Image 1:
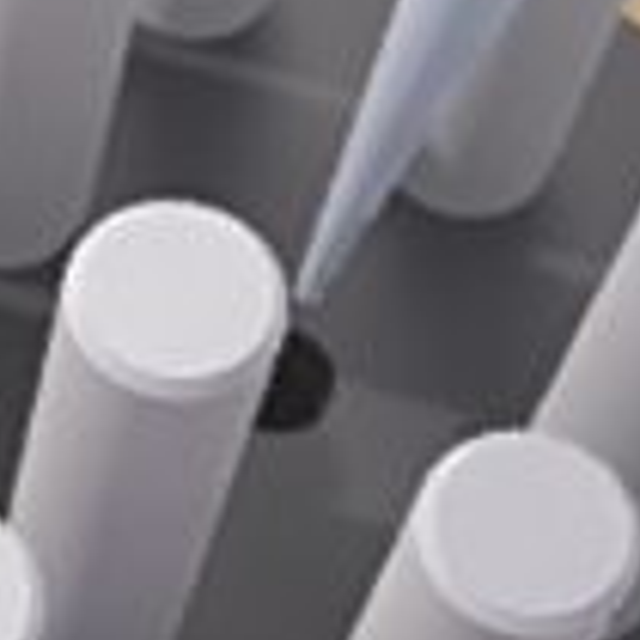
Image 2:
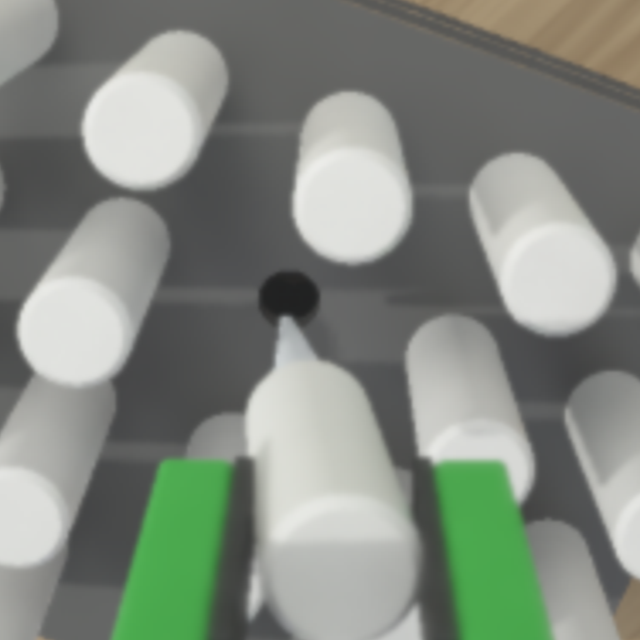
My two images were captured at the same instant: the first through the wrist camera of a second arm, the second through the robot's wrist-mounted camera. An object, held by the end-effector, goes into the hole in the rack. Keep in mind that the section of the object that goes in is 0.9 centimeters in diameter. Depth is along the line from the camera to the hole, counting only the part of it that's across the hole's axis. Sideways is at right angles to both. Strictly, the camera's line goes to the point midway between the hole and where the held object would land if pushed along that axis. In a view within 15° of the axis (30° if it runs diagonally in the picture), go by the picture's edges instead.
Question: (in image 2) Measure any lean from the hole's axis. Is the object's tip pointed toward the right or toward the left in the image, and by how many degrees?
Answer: Toward the left, 4°
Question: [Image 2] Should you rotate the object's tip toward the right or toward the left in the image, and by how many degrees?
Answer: Toward the right, 4°
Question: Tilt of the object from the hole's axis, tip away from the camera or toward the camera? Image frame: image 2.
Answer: Away
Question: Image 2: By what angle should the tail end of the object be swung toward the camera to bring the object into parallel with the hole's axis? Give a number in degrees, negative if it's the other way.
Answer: -4
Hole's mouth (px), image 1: (275, 379)
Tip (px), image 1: (306, 294)
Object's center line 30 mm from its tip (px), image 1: (432, 46)
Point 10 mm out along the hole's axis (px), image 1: (299, 313)
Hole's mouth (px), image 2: (289, 300)
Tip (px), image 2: (286, 321)
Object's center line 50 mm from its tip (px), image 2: (308, 418)
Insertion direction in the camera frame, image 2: [0.00, -0.26, 0.97]
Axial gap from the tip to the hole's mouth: 12 mm
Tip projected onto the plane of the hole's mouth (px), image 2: (289, 298)
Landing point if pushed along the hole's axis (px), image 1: (276, 377)
